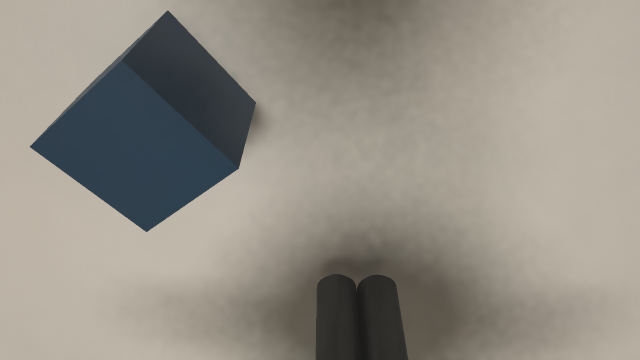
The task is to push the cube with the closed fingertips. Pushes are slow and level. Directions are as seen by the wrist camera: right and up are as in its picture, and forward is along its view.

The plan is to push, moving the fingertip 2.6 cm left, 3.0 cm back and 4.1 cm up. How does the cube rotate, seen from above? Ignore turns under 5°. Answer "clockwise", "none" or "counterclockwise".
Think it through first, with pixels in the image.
The push goes from (355, 289) to (232, 115).
In the image, it goes mostly up.
The center of mass is at (157, 121). Projected to the push's height, it's at (164, 110).
The push's line passes right of the center of mass.
Pushing up, right of the center of mass, turns it counterclockwise.
Answer: counterclockwise
